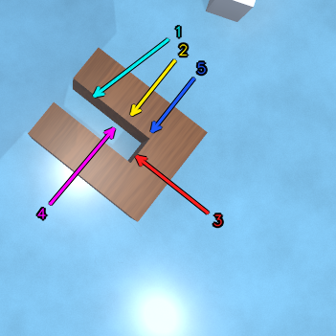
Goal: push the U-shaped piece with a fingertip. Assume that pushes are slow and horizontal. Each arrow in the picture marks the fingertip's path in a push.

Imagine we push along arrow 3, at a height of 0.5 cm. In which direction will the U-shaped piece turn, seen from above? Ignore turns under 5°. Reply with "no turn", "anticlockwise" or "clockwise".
no turn
